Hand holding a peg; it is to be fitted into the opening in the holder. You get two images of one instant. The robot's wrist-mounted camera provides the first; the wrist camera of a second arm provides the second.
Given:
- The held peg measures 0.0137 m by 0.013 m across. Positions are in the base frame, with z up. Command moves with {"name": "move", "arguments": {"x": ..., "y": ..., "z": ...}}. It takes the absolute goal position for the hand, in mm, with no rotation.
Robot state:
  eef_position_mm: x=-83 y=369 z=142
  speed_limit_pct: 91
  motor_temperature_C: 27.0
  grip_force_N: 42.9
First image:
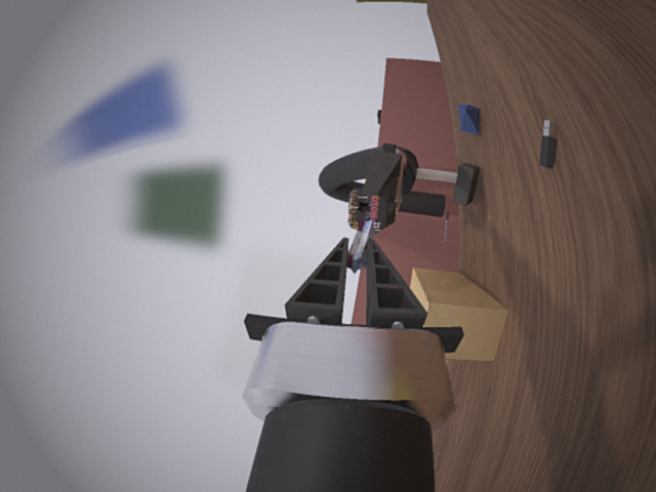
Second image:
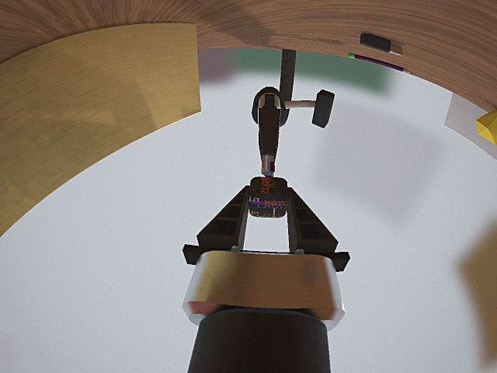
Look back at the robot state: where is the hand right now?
x=-83 y=369 z=142
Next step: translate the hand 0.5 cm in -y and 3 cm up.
{"name": "move", "arguments": {"x": -83, "y": 364, "z": 172}}
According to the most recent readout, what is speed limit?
91%
